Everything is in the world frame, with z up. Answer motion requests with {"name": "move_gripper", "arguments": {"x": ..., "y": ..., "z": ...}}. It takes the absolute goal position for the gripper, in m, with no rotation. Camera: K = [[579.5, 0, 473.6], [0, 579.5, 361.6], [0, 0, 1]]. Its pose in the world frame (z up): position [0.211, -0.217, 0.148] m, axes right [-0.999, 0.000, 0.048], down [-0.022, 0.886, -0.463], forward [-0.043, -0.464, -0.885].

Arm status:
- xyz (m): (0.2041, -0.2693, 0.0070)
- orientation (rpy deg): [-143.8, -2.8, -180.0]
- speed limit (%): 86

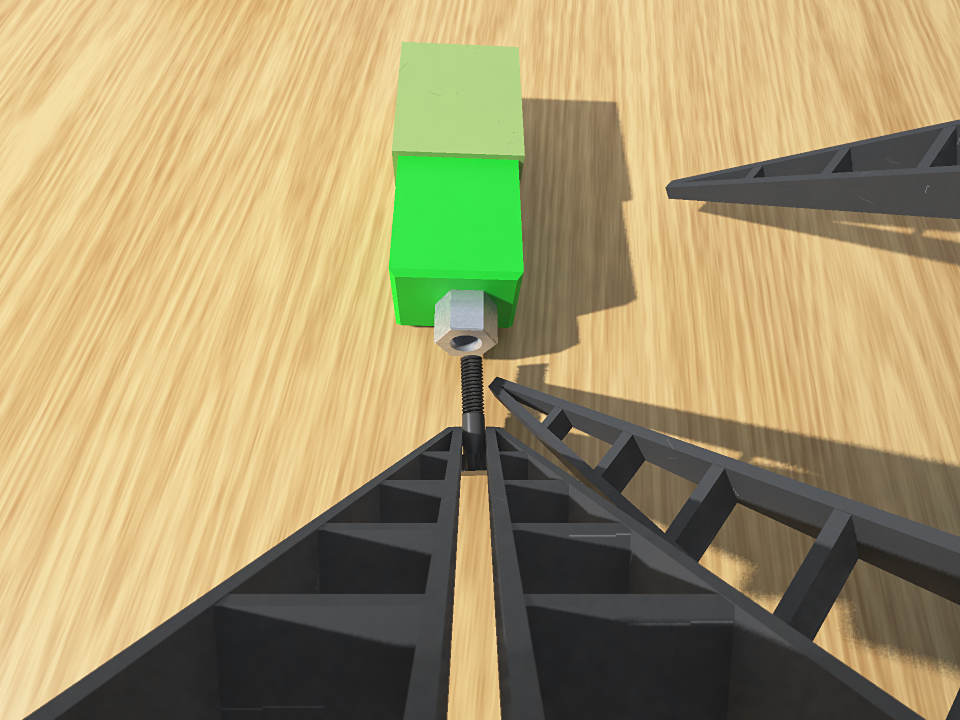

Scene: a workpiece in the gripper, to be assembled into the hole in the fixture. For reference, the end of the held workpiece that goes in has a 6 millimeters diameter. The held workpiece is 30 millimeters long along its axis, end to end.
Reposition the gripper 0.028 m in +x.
{"name": "move_gripper", "arguments": {"x": 0.2321, "y": -0.2693, "z": 0.0070}}
